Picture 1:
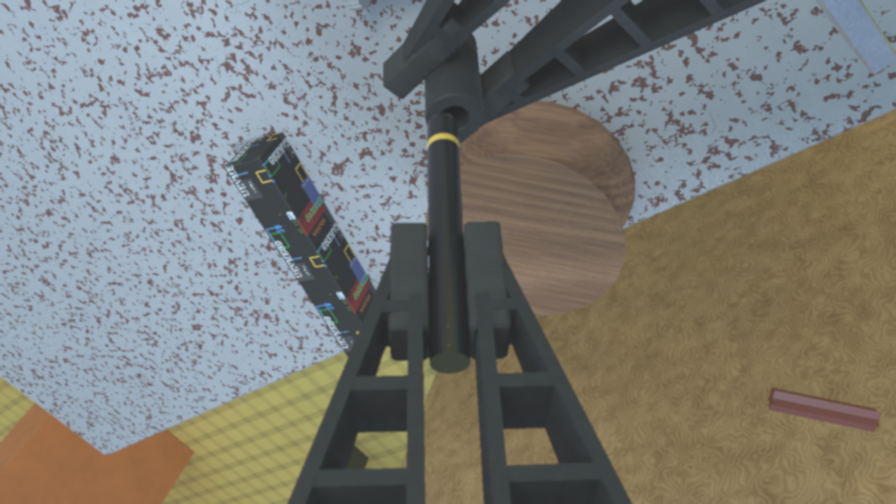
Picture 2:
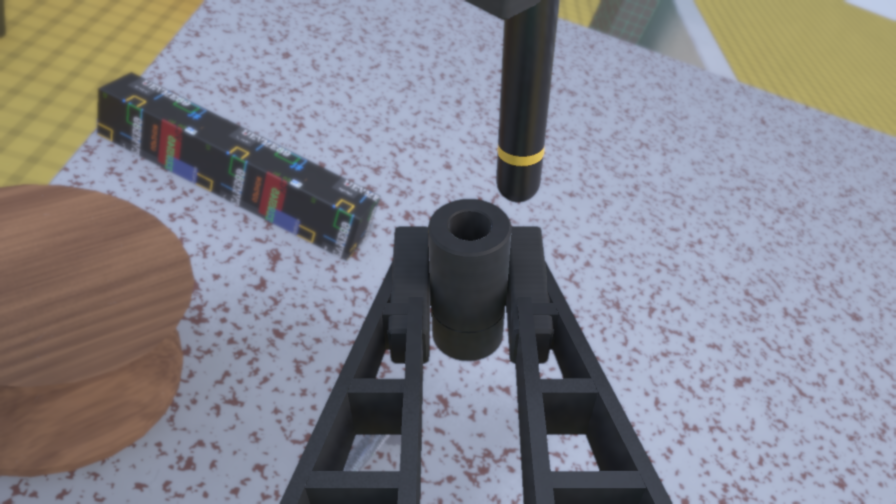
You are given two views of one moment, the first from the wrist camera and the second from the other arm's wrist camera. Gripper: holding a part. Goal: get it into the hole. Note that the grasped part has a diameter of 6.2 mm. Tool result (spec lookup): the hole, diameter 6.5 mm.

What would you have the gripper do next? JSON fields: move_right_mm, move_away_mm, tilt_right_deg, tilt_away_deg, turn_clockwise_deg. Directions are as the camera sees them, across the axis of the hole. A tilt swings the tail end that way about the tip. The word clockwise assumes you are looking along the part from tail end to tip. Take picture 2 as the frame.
{"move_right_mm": -6.6, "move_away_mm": 2.1, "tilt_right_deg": 0, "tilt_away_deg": -1, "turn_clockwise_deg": 0}
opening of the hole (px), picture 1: [454, 118]
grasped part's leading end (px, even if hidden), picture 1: [442, 118]
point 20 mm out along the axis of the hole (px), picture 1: [458, 183]
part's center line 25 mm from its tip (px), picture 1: [445, 209]
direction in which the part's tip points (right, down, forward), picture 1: [-0.02, -0.76, 0.64]
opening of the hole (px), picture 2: [469, 224]
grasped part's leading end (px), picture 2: [517, 197]
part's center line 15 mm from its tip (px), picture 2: [524, 107]
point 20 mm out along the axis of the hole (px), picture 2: [472, 114]
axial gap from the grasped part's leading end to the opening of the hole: 8 mm
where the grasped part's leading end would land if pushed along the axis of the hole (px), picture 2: [513, 236]
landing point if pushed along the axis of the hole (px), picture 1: [441, 94]

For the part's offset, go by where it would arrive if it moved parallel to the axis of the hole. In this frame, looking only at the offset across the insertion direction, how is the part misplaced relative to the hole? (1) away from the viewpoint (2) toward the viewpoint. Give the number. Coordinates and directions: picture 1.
2

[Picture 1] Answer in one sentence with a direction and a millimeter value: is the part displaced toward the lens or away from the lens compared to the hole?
It is displaced 6 mm toward the lens.
